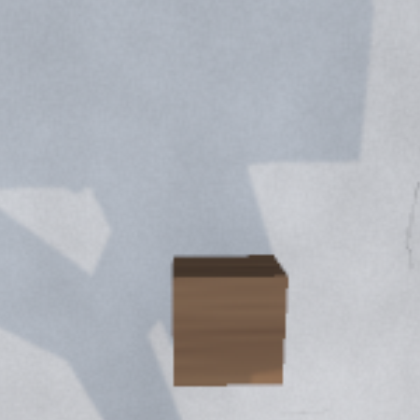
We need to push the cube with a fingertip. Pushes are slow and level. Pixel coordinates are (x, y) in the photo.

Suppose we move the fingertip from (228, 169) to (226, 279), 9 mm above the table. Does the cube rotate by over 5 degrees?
No.
